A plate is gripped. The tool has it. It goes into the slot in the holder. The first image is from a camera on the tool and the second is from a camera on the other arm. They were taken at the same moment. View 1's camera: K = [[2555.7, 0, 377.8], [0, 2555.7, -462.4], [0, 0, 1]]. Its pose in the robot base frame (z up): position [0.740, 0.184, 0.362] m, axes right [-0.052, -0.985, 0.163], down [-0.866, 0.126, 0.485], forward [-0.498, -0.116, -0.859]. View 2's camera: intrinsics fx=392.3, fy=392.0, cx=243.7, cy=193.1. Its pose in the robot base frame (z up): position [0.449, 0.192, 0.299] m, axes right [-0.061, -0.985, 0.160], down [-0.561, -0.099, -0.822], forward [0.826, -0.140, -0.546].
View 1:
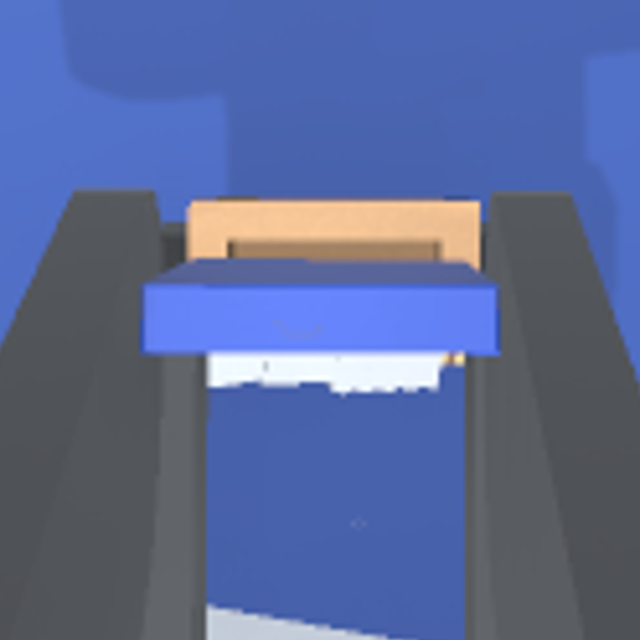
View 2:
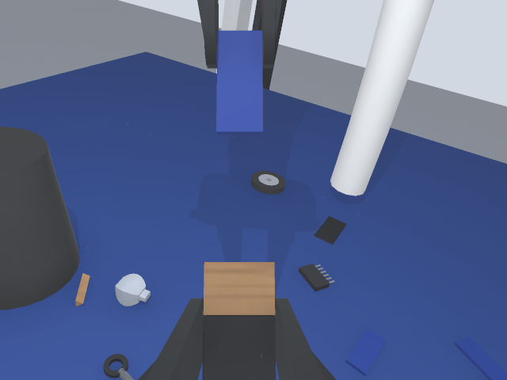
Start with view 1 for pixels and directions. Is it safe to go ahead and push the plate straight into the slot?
Yes. It's lined up and straight, so guide it straight in.
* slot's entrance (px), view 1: [334, 262]
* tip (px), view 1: [328, 285]
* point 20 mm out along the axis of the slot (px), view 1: [332, 270]
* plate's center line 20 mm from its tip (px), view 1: [325, 297]
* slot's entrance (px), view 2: [239, 262]
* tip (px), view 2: [239, 133]
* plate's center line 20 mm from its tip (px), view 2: [239, 89]
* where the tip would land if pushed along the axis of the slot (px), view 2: [239, 262]
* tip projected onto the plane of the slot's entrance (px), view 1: [334, 262]
